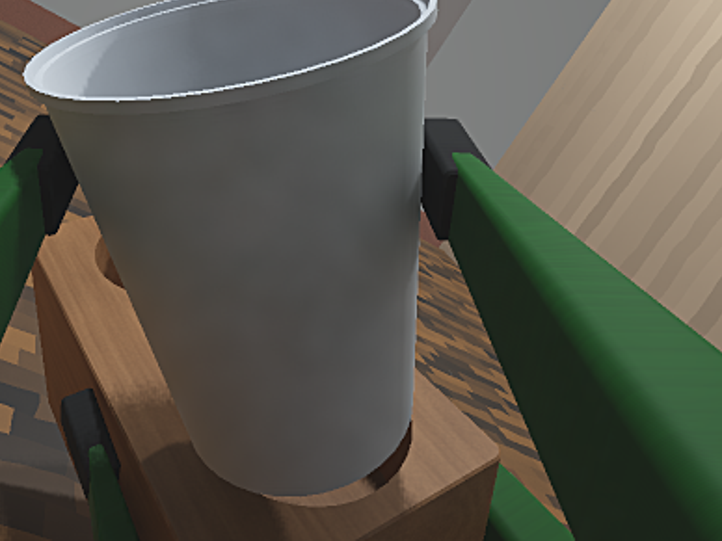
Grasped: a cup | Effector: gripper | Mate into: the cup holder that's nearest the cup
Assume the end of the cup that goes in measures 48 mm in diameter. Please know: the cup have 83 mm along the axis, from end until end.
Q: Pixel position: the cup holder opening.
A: (304, 408)

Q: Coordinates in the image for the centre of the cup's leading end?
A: (297, 397)

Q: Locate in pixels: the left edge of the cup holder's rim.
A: (200, 396)

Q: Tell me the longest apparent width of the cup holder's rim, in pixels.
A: 215 px

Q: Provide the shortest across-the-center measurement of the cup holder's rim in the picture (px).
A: 168 px

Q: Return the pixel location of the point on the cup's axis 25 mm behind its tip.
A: (278, 299)

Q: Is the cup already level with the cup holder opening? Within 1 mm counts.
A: no

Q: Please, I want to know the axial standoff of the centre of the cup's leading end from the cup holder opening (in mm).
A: 15.9 mm

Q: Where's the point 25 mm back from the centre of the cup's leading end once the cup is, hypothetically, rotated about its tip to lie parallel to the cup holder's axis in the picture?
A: (302, 302)

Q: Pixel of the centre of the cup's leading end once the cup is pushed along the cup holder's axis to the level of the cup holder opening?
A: (294, 451)

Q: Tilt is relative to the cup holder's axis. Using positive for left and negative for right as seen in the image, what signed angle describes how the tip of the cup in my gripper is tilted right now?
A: -11°

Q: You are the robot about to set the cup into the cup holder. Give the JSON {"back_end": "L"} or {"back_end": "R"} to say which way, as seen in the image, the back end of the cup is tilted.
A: {"back_end": "L"}

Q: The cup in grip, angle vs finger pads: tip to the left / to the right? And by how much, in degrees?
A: right, 11 deg

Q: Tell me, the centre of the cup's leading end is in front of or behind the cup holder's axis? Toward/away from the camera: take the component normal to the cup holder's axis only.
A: in front

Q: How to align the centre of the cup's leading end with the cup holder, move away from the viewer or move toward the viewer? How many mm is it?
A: away, 12.2 mm

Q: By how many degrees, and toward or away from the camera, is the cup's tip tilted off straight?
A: 2 degrees, toward the camera.
